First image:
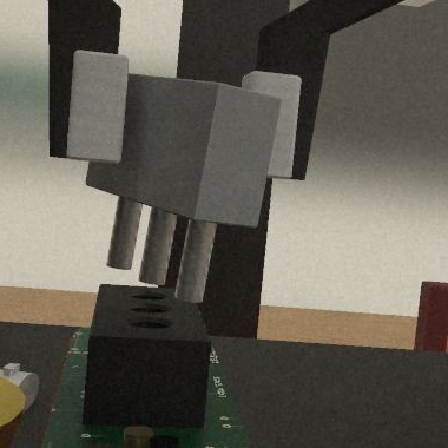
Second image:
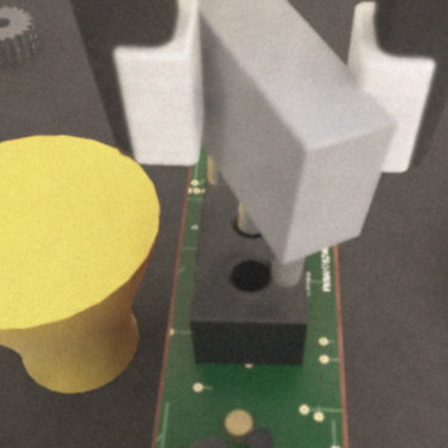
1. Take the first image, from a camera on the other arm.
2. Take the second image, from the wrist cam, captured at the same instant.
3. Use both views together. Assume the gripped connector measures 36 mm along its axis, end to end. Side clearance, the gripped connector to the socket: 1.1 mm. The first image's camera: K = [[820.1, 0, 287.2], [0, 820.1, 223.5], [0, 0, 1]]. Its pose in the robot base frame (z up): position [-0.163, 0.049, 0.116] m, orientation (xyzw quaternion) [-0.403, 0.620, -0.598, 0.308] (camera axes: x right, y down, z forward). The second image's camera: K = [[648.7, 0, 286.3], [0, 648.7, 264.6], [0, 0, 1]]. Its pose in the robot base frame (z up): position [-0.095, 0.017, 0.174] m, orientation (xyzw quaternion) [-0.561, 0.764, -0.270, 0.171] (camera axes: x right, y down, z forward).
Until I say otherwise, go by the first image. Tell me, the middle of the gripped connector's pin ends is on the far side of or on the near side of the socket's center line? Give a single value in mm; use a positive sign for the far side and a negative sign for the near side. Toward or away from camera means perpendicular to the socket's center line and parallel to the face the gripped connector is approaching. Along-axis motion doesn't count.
-6
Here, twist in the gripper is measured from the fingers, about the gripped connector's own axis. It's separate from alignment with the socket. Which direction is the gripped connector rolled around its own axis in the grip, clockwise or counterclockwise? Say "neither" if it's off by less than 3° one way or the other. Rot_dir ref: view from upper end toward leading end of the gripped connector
counterclockwise
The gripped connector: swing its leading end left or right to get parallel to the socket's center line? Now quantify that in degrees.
right, 5°
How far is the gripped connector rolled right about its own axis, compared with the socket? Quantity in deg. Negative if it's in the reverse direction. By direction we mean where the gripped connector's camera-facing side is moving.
30
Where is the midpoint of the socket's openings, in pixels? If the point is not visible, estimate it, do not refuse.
[148, 307]
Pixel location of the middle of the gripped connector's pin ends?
[151, 282]
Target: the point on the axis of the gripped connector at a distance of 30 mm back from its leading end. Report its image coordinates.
[181, 117]
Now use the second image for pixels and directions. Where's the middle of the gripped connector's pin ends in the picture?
[251, 223]
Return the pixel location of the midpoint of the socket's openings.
[253, 221]
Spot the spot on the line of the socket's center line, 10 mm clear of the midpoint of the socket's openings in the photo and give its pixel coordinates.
[253, 183]
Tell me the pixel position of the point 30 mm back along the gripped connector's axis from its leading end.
[271, 81]
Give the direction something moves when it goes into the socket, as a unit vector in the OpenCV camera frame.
[-0.04, 0.60, 0.80]
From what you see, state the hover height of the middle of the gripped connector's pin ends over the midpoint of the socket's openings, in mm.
6 mm
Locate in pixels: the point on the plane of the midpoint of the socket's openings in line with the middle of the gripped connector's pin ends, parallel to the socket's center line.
[251, 245]
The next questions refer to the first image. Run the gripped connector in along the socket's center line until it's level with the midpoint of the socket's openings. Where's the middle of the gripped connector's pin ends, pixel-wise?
[148, 314]
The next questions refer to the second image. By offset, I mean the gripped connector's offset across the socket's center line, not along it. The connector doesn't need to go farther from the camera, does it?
Yes, it does.
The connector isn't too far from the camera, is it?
No, it isn't.
